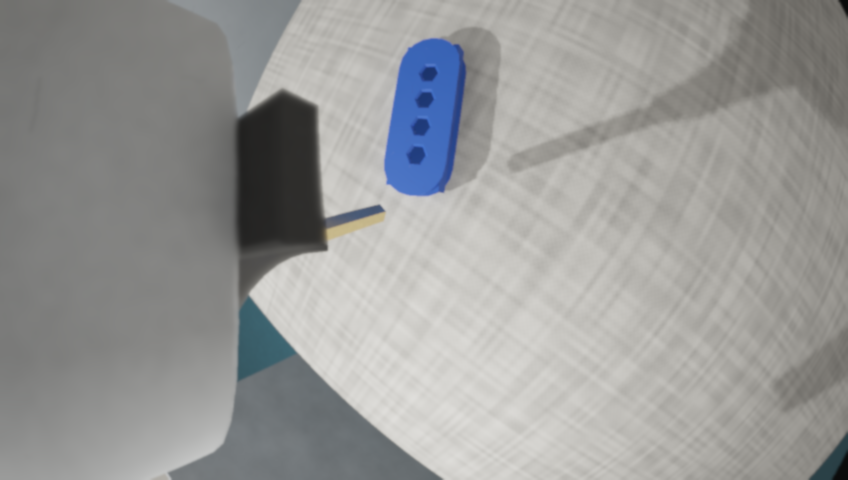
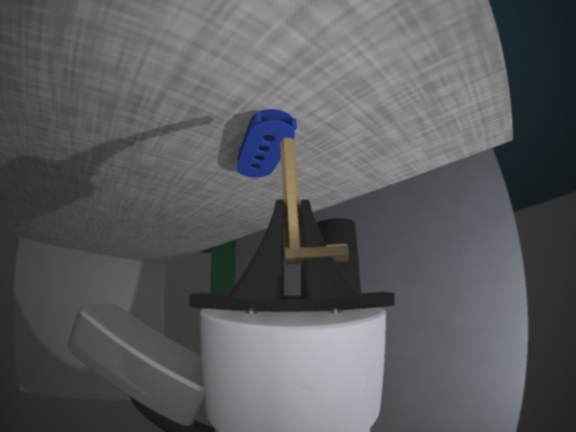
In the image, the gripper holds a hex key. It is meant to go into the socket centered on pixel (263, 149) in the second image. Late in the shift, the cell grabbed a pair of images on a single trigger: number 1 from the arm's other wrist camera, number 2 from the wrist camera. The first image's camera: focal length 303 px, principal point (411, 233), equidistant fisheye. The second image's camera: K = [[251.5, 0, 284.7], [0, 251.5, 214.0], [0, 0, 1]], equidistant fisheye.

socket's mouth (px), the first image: (420, 125)
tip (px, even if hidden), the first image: (378, 213)
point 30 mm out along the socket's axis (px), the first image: (387, 106)
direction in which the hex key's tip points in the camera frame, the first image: [0.43, -0.21, 0.88]
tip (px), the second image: (287, 141)
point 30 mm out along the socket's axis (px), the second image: (263, 186)
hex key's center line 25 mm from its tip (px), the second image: (290, 177)
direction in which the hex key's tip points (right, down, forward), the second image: [-0.04, -0.89, 0.45]
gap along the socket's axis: 0.0201 m
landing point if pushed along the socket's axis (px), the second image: (286, 115)
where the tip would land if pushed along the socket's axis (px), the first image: (401, 212)
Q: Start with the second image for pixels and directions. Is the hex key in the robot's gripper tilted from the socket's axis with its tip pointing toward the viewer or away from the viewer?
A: away
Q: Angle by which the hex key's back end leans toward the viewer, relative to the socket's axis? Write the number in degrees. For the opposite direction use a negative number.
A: 8
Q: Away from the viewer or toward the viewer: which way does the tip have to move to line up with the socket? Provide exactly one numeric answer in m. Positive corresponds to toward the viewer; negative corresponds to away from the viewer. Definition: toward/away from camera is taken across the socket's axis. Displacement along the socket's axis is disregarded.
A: -0.0380
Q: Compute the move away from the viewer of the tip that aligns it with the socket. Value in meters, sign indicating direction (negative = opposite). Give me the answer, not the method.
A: 0.0380
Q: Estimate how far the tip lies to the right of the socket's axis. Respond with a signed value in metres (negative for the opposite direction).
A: 0.0152
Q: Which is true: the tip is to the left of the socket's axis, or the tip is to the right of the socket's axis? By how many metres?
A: 0.0152 m right
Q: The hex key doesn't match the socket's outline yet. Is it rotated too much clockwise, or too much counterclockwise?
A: It's rotated too much counterclockwise.
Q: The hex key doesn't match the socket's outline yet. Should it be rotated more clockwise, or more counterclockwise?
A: It should be rotated more clockwise.
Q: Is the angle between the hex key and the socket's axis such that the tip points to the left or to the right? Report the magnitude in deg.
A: 1° left
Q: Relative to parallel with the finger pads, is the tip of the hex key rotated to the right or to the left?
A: left
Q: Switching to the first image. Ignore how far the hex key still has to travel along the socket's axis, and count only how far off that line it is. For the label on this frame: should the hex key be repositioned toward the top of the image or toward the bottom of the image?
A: Top
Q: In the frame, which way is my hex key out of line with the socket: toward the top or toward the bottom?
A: bottom
